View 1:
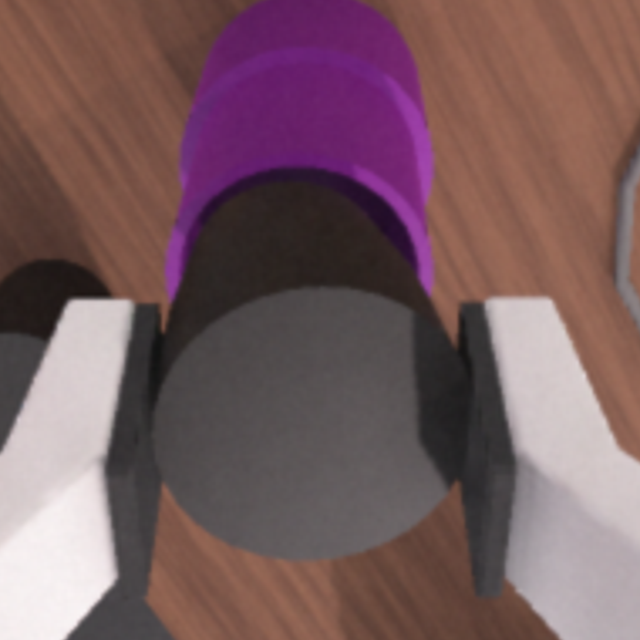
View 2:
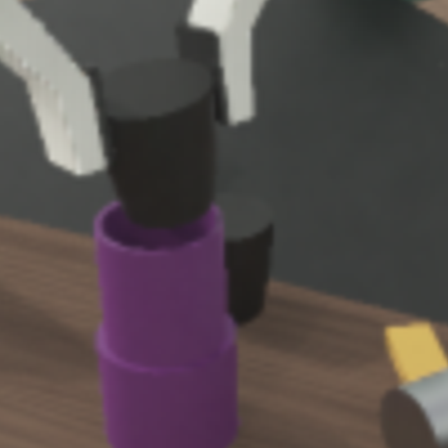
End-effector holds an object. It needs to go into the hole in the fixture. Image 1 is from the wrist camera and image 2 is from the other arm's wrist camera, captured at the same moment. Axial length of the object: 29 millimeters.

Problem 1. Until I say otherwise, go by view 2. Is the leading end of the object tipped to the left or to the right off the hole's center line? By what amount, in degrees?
6° right
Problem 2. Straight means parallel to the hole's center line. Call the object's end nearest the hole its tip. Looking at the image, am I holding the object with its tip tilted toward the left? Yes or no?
No
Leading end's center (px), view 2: [169, 203]
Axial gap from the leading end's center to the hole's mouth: 6 mm
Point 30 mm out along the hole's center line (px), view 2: [150, 98]
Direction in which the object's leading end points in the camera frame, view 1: [-0.09, -0.42, 0.90]
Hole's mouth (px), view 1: [298, 277]
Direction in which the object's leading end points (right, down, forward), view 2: [0.12, 0.69, 0.72]
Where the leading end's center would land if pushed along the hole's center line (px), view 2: [170, 225]
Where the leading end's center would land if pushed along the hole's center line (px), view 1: [289, 247]
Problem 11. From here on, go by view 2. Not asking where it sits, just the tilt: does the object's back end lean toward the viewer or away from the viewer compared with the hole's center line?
Toward
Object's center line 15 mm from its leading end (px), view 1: [300, 344]
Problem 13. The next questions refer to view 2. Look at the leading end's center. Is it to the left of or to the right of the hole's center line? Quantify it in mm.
3 mm right
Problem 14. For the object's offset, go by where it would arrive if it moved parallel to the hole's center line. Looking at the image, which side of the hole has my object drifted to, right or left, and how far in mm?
Right, 3 mm
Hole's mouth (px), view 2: [158, 221]
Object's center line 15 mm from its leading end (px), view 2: [159, 145]
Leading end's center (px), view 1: [287, 271]
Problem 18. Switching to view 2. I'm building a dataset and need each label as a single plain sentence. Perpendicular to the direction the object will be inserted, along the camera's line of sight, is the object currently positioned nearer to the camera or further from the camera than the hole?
It is positioned nearer to the camera.
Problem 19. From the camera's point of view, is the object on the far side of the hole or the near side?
The near side
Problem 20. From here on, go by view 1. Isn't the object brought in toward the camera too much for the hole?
Yes
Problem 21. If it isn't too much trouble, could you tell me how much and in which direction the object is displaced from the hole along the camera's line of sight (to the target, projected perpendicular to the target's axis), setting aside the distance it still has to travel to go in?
4 mm toward the camera
